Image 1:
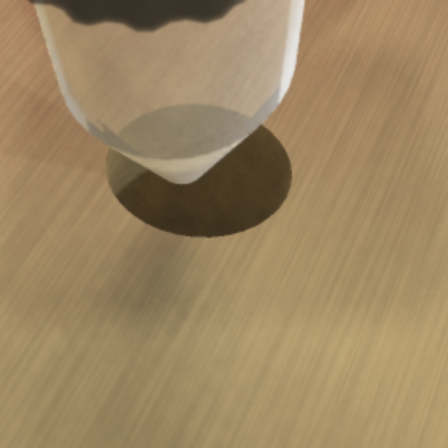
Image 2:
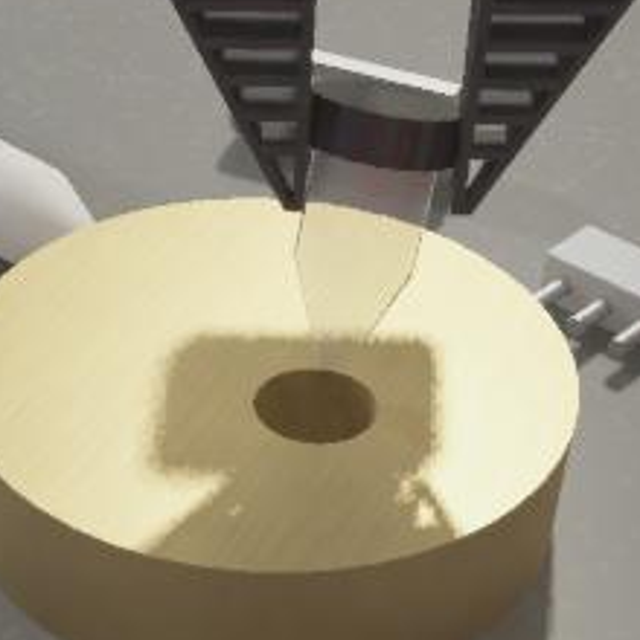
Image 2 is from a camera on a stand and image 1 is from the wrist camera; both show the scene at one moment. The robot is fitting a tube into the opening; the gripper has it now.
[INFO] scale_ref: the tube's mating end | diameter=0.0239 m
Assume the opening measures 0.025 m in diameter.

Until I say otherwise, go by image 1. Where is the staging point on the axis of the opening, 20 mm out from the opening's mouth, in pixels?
(216, 37)
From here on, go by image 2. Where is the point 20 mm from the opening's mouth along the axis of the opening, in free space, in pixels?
(322, 323)
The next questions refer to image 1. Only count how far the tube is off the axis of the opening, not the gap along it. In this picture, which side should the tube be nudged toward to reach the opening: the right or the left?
It should be nudged toward the right.
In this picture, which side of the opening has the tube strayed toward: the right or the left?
It has strayed toward the left.
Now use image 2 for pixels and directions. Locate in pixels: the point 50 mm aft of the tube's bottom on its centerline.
(384, 118)
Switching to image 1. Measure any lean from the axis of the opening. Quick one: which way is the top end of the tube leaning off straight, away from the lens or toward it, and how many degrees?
Toward the lens, 17°
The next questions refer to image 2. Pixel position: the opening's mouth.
(315, 405)
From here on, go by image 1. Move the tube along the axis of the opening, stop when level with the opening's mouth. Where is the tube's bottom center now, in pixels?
(178, 198)
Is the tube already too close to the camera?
Yes
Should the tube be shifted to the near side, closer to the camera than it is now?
No
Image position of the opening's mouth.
(198, 166)
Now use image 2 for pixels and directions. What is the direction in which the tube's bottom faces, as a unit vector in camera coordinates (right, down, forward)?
[-0.14, 0.88, 0.46]
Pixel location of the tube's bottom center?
(331, 363)
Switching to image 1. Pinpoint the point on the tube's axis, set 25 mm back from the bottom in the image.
(172, 29)
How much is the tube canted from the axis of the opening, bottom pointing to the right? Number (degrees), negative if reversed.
5
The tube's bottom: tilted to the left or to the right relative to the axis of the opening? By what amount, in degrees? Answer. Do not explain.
right, 5 degrees
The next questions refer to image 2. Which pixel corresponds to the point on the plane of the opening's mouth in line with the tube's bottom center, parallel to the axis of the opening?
(329, 388)
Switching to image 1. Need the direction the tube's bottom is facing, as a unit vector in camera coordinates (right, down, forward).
[0.14, 0.27, 0.95]
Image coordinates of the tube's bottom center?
(182, 162)
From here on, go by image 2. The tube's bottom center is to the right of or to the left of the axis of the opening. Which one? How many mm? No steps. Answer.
right, 2 mm
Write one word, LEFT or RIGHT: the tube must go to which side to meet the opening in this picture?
LEFT
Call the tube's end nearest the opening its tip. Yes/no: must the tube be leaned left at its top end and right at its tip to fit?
yes
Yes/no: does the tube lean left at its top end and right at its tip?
no
